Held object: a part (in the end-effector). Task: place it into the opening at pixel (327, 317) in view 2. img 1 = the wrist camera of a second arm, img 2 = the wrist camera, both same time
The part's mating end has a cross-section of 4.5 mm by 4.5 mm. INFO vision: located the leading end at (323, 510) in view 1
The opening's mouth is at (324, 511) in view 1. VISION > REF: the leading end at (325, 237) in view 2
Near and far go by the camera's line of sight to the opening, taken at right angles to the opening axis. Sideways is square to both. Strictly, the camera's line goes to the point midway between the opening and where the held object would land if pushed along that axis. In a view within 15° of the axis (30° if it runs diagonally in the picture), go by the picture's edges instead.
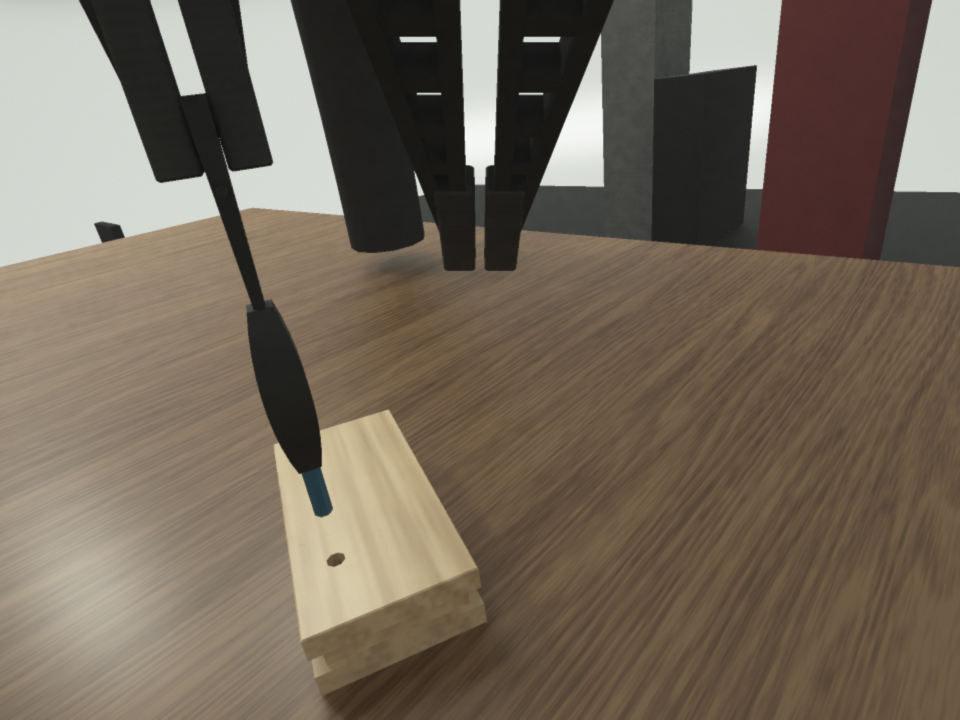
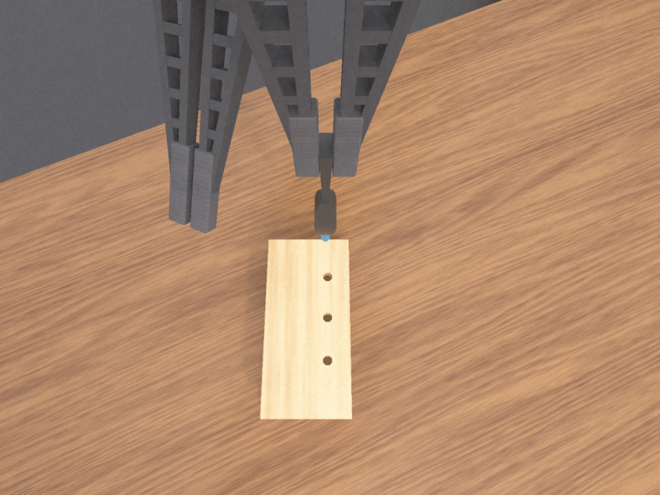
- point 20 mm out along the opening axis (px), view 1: (308, 461)
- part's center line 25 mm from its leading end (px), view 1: (296, 423)
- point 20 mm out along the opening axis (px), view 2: (327, 311)
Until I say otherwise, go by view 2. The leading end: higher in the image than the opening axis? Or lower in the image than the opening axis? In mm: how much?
37.1 mm higher
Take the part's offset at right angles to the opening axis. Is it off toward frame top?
Yes
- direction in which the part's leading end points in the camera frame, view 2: [0.00, 0.30, 0.96]
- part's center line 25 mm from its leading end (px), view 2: (325, 220)
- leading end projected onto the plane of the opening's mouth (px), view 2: (325, 253)
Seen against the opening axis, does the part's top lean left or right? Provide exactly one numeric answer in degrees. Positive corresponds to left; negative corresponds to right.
0
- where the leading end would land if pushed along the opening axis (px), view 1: (349, 592)
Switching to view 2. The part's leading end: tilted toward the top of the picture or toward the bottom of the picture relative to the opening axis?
up
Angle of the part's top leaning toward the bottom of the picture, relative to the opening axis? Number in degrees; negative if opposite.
2
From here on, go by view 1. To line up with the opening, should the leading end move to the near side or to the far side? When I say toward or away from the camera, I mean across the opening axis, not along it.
far side
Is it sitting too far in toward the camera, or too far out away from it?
Too far in toward the camera
